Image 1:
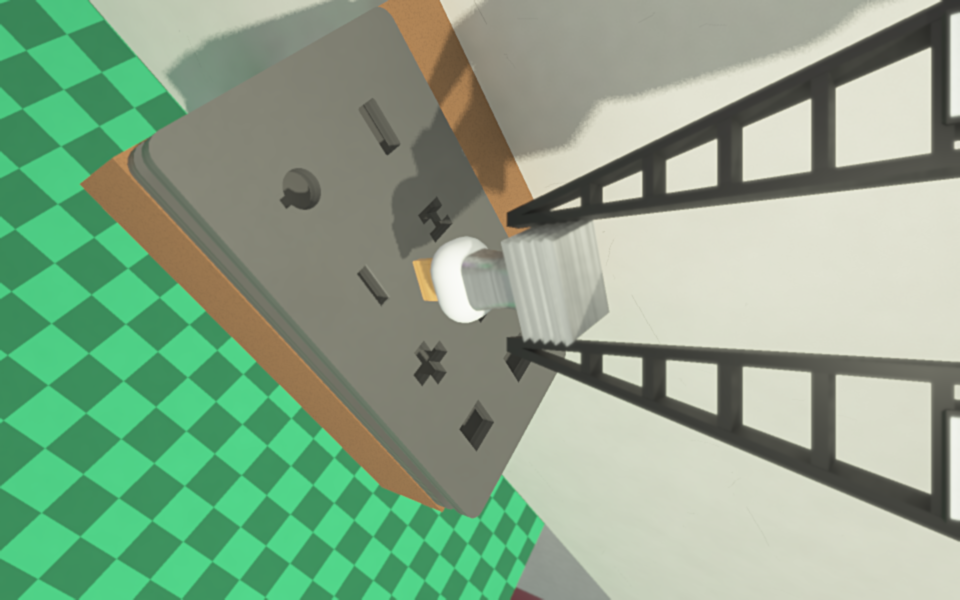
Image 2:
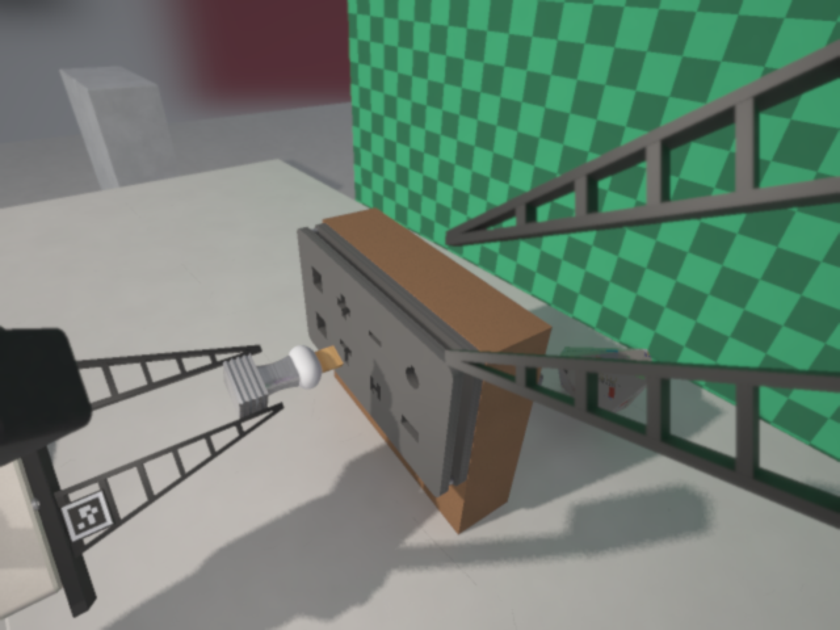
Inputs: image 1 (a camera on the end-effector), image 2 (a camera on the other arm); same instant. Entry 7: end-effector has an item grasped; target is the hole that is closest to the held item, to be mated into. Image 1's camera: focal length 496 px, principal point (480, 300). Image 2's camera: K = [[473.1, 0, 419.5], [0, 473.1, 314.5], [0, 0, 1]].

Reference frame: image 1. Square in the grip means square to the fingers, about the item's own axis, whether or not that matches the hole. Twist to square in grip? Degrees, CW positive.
+22°
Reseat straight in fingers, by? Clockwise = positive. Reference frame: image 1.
+22°
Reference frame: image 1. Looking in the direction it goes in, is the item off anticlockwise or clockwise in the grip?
anticlockwise
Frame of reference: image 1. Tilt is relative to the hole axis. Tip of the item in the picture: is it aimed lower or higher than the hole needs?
higher
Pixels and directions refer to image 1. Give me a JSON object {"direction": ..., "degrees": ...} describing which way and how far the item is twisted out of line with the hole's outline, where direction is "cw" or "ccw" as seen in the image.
{"direction": "cw", "degrees": 21}
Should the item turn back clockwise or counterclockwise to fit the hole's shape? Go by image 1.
counterclockwise
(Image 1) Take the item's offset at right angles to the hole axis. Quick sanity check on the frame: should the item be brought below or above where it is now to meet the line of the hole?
Below
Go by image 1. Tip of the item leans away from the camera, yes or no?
Yes
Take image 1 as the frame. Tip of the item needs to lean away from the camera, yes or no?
No
